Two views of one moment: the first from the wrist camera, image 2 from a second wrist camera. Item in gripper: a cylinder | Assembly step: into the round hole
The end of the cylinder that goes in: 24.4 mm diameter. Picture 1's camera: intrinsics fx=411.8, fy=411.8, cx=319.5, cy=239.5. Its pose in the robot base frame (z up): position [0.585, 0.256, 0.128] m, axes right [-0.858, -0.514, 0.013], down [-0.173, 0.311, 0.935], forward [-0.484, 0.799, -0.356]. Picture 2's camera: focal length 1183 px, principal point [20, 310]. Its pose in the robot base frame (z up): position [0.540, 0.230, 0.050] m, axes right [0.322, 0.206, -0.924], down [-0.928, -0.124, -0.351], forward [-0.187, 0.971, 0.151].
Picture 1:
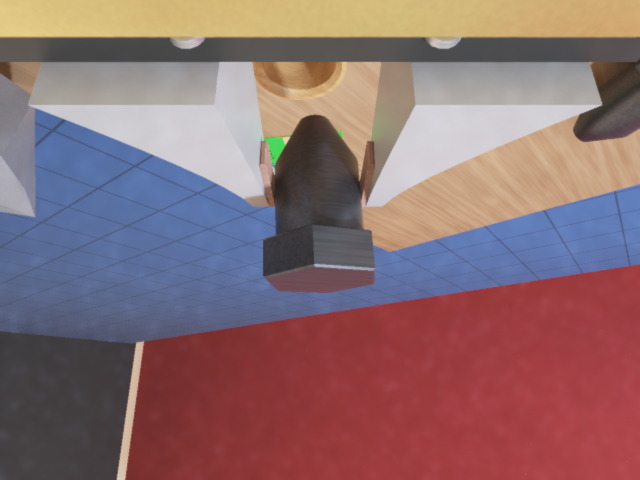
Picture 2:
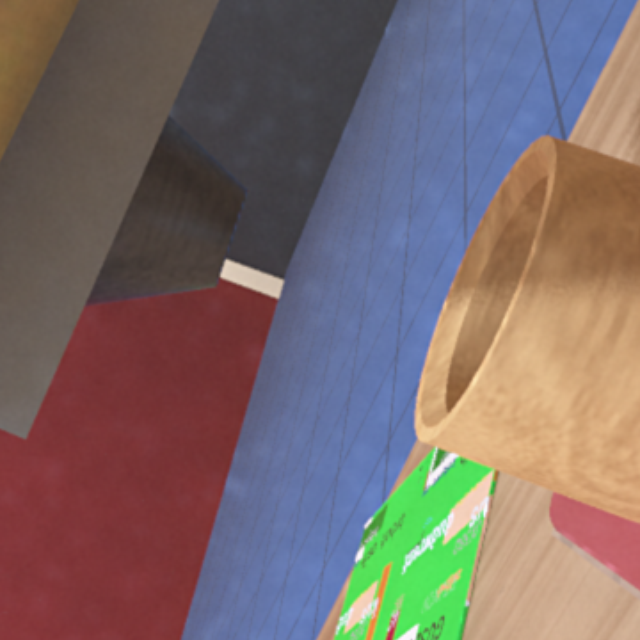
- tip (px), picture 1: [314, 124]
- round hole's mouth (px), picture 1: [298, 68]
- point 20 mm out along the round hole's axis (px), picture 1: [298, 118]
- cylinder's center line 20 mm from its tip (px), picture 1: [317, 183]
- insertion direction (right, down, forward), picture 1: [-0.01, -0.93, 0.36]
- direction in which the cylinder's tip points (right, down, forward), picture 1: [-0.05, -0.94, 0.32]
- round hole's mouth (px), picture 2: [480, 290]
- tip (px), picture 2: [231, 238]
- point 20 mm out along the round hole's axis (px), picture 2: [281, 219]
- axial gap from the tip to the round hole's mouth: 23.9 mm
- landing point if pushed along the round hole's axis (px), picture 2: [475, 326]
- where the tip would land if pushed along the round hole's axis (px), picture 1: [313, 63]
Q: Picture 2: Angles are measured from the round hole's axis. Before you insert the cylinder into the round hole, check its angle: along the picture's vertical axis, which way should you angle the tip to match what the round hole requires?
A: Down
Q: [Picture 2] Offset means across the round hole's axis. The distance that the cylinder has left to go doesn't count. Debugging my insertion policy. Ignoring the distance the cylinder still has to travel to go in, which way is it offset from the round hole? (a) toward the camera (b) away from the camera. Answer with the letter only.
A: a
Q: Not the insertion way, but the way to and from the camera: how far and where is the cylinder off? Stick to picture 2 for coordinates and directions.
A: 4.2 mm too close to the camera
